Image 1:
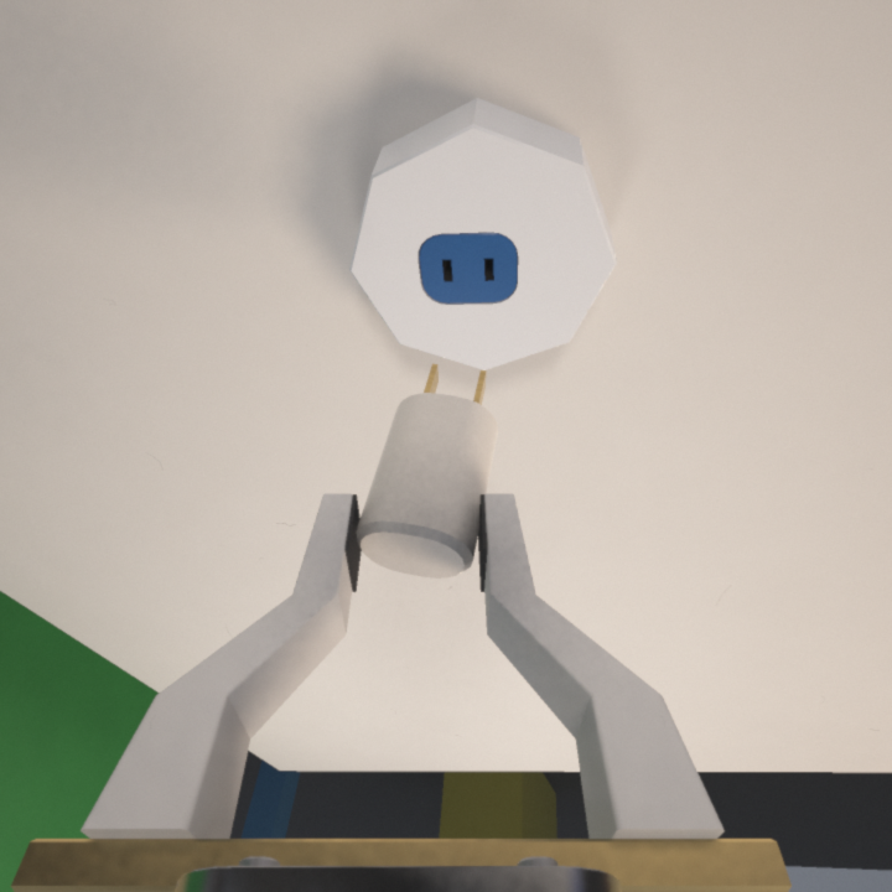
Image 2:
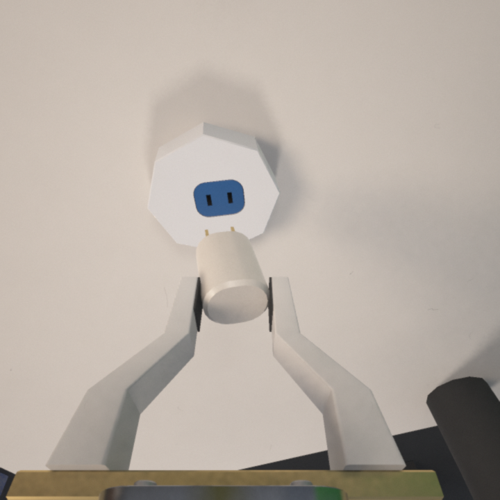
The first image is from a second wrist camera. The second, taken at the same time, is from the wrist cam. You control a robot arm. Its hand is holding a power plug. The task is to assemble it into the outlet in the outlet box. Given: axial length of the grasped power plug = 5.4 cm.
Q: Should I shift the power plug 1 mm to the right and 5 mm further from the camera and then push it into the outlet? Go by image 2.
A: No. Swing the power plug's back end 6° to the left and 6° further from the camera, pivoting on its tip. Turn it 4° anticlockwise, as seen from its back end. Then make that move, and slide it straight in.
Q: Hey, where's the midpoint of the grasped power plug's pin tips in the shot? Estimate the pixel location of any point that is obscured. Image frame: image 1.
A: (459,374)
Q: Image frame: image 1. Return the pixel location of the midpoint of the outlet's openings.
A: (468,270)
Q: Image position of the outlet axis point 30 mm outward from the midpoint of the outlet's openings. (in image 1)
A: (461,329)
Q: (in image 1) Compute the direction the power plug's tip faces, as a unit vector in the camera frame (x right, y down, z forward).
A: [0.20, -0.78, 0.60]
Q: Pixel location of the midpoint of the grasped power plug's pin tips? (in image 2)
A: (219,233)
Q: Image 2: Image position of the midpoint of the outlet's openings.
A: (219,199)
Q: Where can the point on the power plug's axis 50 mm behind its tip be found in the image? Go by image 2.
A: (236,298)
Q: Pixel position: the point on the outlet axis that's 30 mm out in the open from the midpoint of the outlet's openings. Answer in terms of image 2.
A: (220,227)
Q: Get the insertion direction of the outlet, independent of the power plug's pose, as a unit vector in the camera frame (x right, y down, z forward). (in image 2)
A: [-0.09, -0.62, 0.78]
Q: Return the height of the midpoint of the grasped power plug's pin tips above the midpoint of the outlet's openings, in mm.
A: 43 mm
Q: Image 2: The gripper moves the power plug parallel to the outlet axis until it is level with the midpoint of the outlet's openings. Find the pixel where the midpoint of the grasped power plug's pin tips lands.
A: (218,191)
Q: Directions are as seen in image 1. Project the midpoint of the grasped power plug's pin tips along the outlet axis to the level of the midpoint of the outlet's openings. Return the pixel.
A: (469,285)
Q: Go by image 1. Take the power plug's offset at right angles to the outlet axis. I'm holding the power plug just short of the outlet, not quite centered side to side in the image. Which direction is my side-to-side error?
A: Rightward.
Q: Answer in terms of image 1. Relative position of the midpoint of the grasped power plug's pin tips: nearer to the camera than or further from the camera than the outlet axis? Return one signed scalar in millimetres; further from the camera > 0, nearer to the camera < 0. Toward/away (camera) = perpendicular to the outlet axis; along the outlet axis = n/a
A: 5
